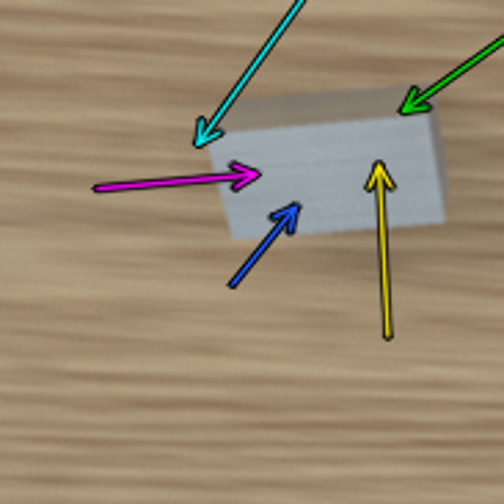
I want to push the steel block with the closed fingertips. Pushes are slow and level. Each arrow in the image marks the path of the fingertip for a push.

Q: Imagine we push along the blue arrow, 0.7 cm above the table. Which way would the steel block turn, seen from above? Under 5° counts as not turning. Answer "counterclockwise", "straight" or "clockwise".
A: clockwise
